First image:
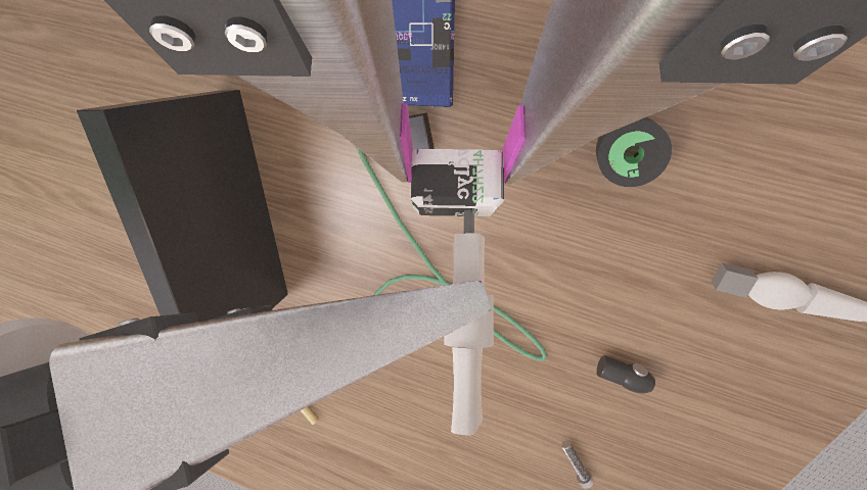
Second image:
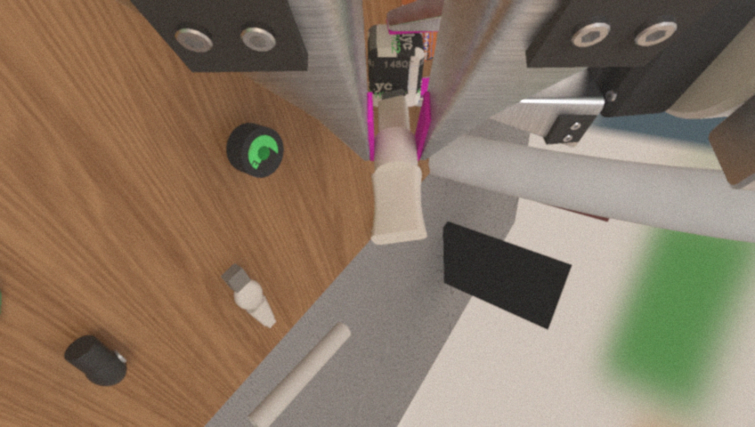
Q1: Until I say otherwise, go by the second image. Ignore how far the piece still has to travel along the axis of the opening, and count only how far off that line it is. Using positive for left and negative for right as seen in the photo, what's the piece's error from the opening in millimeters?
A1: +1.2 mm

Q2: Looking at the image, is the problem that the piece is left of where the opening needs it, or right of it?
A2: It's left of it.

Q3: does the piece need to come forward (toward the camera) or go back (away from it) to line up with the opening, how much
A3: back, 0.9 mm

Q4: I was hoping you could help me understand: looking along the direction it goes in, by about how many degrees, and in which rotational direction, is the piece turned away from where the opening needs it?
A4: 16° counterclockwise

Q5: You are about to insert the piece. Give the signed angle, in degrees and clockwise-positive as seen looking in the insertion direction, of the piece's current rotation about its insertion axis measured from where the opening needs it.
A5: -16°

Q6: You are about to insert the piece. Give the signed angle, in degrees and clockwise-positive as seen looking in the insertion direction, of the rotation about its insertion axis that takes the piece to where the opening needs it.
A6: +16°
